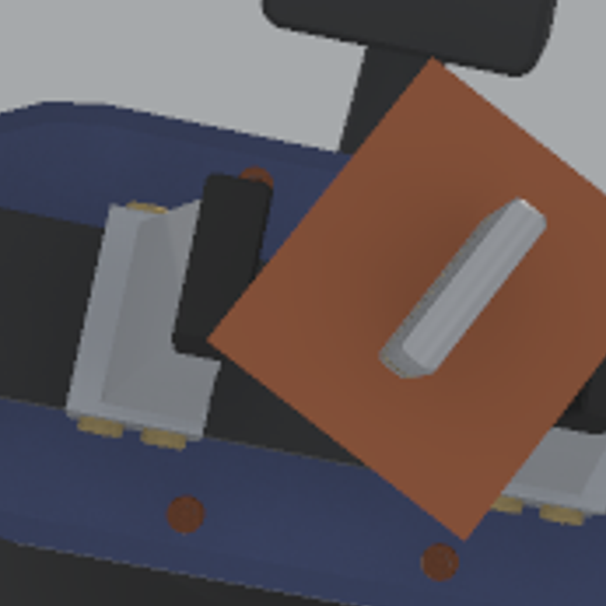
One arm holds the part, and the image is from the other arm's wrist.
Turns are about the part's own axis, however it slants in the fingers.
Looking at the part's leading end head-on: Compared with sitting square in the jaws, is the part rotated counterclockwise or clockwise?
clockwise
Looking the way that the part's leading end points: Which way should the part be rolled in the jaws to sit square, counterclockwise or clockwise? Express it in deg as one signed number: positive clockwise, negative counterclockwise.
27
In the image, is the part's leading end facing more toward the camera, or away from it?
toward
